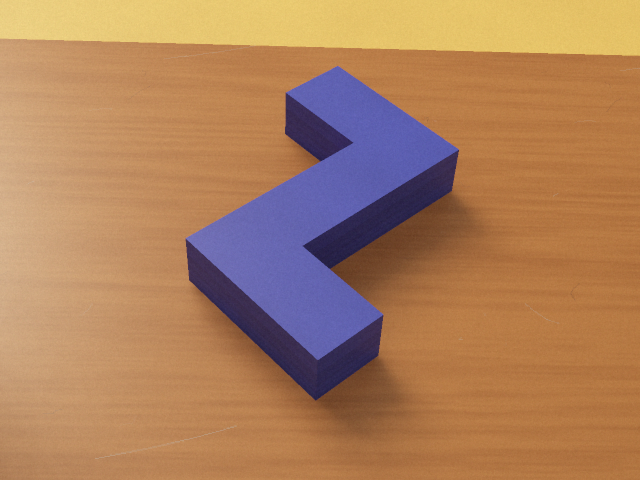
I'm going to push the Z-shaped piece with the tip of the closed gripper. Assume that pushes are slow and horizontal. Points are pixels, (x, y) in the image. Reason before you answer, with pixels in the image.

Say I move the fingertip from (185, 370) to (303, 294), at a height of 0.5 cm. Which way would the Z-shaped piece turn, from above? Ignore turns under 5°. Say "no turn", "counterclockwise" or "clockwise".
Center of mass: (328, 212)
Looking along the push, its line passes 1.8 cm right of the center of mass.
Pushing on the right turns it counterclockwise.
Answer: counterclockwise
